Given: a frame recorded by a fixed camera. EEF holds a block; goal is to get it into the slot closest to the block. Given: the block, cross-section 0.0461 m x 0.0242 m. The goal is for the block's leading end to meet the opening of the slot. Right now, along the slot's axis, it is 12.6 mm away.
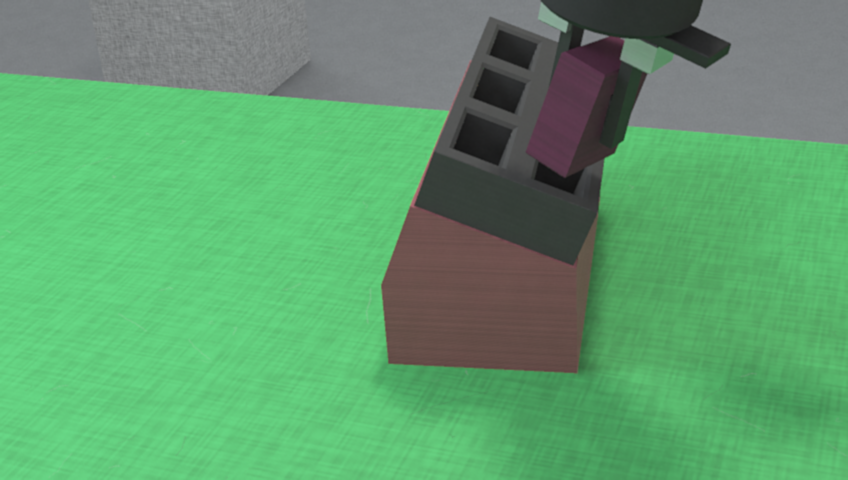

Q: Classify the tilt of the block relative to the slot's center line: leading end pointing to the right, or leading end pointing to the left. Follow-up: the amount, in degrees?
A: 2° right
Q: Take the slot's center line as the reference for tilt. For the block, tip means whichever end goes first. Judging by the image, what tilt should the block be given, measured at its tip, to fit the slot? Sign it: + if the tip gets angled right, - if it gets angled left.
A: -2°
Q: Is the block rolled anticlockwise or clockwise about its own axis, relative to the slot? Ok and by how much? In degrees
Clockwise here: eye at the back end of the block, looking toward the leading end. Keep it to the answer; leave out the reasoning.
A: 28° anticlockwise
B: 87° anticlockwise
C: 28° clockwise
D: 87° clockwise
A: C
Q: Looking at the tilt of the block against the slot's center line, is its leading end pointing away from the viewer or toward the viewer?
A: away
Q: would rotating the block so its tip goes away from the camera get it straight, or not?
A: no
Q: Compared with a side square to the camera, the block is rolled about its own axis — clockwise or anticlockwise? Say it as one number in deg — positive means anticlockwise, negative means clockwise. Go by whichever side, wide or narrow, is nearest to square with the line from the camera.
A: -24
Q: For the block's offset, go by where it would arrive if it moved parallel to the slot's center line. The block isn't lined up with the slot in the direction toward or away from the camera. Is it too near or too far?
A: Too near
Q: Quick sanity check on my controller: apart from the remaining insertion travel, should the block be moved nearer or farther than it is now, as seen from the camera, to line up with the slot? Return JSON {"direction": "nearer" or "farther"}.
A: {"direction": "farther"}
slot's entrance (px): [563, 166]
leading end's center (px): [570, 154]
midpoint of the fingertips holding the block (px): [583, 126]
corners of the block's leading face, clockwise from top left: [527, 154], [576, 132], [611, 154], [564, 177]
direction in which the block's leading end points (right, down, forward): [-0.26, 0.80, 0.54]
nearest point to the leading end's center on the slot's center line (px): [572, 145]
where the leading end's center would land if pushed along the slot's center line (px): [561, 175]
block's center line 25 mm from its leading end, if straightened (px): [589, 110]
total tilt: 3°
